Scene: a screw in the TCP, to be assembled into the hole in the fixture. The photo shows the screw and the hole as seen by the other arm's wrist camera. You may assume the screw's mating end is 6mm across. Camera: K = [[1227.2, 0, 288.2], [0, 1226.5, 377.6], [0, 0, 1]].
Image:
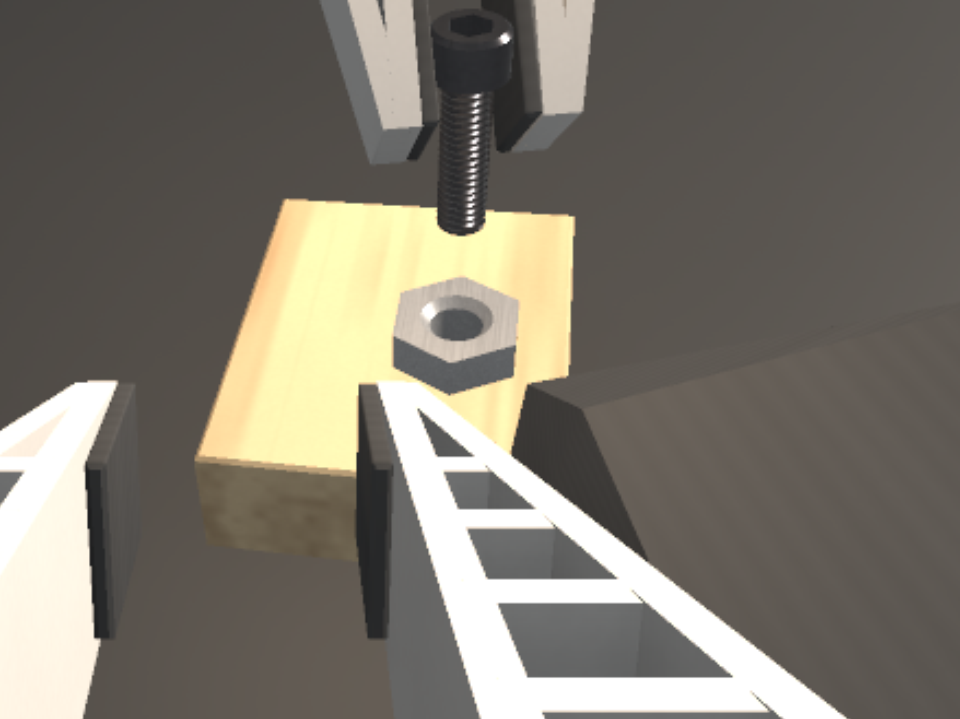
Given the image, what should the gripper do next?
It's lined up and straight, so push it straight in.
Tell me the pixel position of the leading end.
(460, 222)
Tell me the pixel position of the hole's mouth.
(456, 317)
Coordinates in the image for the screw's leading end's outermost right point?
(484, 223)
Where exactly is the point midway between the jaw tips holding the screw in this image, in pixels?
(470, 140)
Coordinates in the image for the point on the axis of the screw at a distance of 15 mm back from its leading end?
(466, 113)
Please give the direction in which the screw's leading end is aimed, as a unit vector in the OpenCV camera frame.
[0.05, 0.74, 0.67]
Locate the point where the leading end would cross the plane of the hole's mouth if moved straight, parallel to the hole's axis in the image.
(456, 317)
